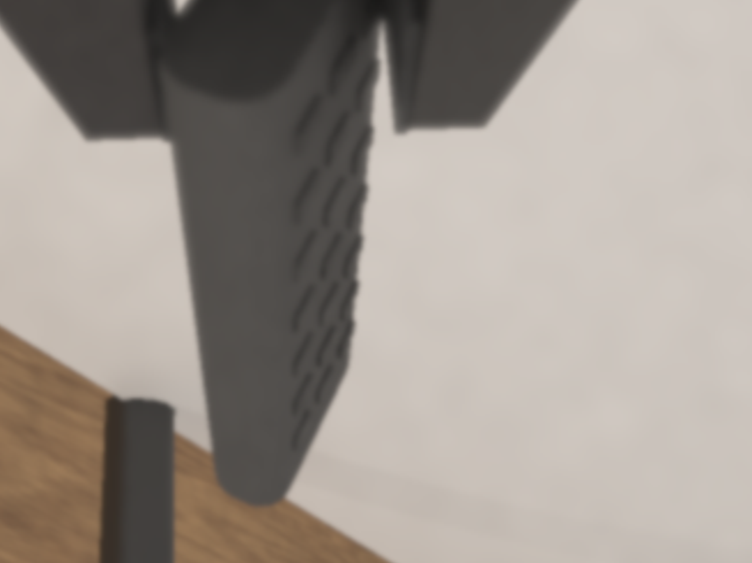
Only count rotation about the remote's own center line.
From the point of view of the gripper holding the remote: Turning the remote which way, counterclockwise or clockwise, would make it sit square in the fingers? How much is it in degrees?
Counterclockwise, 27.4°
